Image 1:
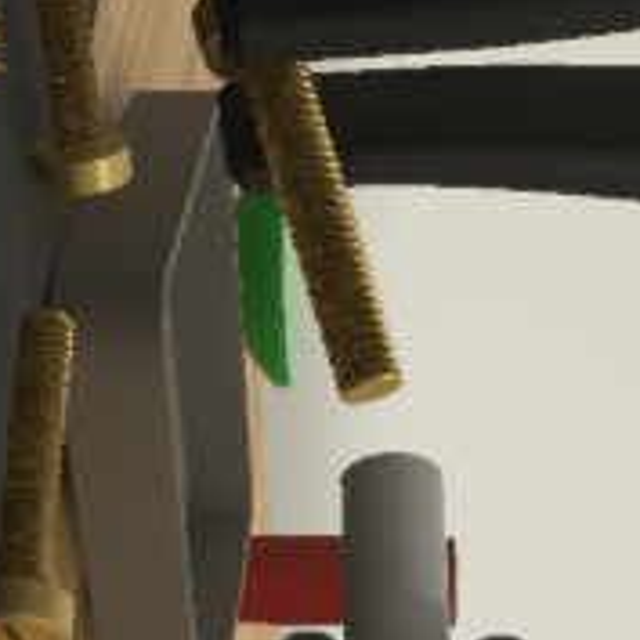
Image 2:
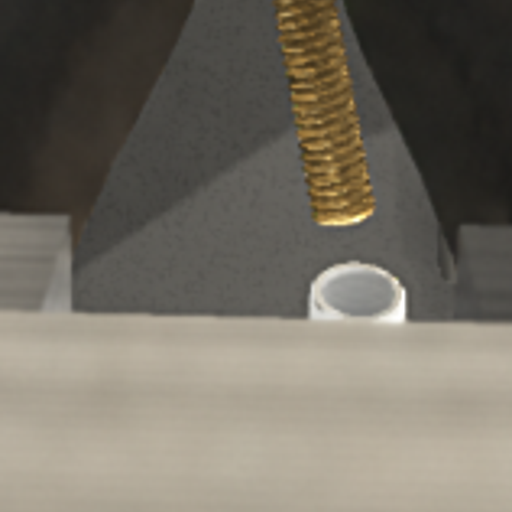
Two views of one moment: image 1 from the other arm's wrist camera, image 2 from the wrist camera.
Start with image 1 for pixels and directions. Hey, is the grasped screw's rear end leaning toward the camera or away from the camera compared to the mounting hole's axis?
toward

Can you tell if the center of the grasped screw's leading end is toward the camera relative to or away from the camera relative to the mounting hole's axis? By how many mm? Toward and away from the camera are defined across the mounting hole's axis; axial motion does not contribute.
toward, 2.1 mm

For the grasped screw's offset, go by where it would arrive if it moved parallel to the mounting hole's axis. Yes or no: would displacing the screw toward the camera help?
No

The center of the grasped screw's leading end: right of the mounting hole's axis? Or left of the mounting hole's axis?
left

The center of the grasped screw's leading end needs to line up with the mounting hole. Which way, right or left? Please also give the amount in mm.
right, 1.8 mm

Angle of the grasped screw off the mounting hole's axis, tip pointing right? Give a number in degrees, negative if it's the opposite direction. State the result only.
15

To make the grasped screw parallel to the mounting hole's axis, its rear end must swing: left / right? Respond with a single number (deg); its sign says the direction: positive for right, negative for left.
15
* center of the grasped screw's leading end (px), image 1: (373,391)
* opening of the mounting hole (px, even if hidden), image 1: (391,475)
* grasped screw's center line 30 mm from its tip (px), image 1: (299,149)
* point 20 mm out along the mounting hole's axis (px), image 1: (387,323)
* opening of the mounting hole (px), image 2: (357,291)
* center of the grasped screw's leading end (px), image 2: (343,213)
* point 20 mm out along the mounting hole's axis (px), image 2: (365,148)
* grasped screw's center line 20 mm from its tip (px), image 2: (313,50)
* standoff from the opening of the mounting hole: 9.6 mm
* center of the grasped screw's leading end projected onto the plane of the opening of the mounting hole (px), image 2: (340,280)
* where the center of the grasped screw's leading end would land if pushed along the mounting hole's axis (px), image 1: (375,466)

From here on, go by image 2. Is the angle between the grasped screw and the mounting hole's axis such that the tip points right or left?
right

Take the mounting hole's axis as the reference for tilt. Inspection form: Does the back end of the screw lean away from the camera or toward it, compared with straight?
The back end leans 15° away from the camera.

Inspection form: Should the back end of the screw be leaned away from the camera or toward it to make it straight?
The back end should be leaned 15° toward the camera.
